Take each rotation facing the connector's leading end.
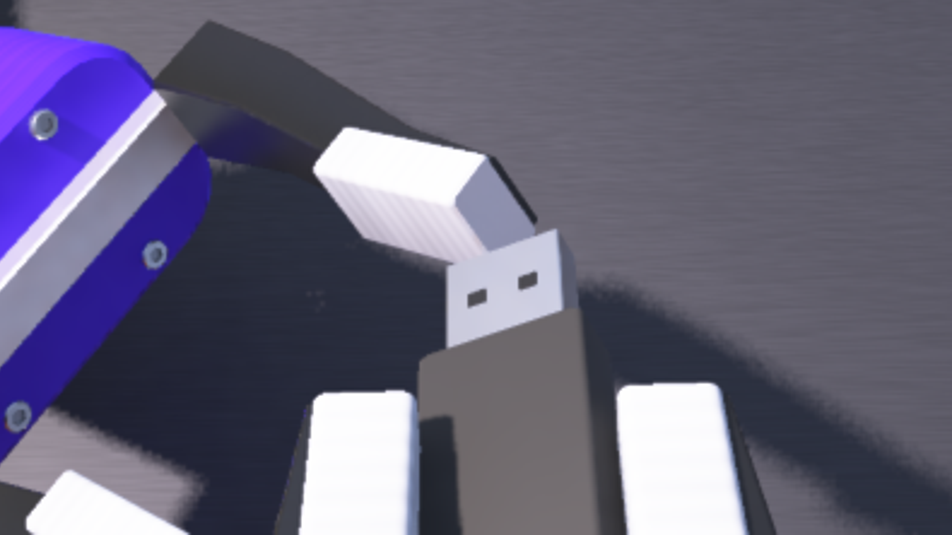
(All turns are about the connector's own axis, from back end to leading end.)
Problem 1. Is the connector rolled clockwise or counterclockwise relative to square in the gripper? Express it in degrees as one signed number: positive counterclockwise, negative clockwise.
-23
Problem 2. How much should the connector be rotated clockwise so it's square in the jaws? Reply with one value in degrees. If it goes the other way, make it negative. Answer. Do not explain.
-23
